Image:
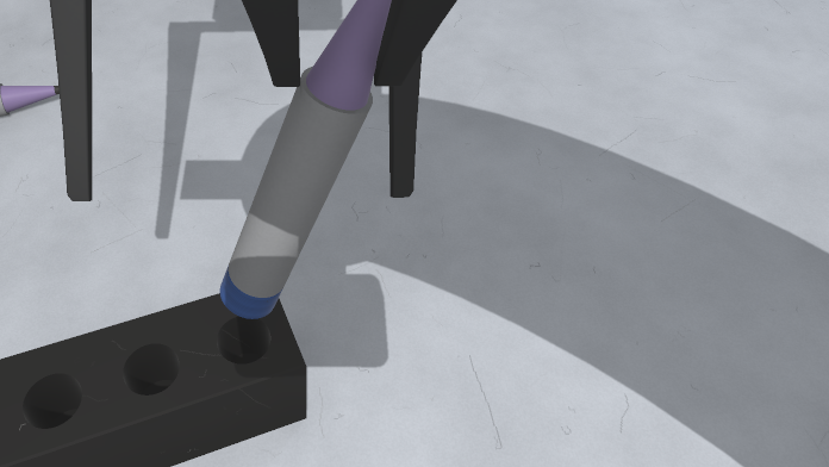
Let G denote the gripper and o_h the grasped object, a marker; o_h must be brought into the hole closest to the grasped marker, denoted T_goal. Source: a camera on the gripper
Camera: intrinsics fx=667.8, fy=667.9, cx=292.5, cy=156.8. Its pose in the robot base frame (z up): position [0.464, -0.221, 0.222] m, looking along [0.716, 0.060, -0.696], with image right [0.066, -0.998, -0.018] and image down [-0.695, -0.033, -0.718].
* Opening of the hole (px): [243, 339]
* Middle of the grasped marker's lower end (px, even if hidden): [247, 296]
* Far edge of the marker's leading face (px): [244, 275]
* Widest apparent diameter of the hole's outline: 55 px
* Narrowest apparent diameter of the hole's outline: 48 px
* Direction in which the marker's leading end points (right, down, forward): [-0.30, 0.72, 0.63]
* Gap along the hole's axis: 26 mm
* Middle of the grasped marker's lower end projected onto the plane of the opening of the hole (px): [252, 344]
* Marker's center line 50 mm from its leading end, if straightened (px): [233, 172]
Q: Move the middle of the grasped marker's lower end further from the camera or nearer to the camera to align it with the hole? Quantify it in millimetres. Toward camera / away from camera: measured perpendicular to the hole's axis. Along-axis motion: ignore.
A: Further, 2 mm
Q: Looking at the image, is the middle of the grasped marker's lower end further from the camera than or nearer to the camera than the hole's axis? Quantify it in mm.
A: Nearer, 2 mm
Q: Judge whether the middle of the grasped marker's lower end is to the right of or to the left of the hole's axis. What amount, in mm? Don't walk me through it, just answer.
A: Right, 3 mm
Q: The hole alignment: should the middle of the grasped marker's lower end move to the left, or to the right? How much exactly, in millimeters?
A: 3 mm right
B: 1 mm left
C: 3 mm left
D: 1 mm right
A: C
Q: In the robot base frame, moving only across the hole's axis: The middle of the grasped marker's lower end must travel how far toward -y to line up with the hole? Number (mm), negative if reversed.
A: -3
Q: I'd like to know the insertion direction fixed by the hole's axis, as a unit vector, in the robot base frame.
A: [0.00, 0.00, -1.00]
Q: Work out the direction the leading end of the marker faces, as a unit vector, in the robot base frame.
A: [-0.07, 0.31, -0.95]
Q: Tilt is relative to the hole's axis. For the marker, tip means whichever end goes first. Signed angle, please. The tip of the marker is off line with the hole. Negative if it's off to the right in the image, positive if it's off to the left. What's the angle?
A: 18.6°
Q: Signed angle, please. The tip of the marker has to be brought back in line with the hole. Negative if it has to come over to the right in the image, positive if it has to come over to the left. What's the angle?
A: -18.6°
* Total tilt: 18.6°
